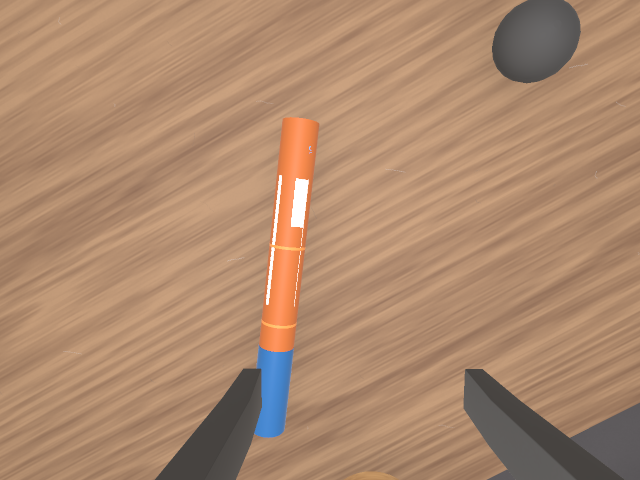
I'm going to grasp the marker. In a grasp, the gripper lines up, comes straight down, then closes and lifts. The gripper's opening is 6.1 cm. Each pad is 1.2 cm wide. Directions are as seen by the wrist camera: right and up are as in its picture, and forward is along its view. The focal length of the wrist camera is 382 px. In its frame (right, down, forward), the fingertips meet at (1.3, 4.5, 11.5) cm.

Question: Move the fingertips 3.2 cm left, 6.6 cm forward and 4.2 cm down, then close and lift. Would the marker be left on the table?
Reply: No.
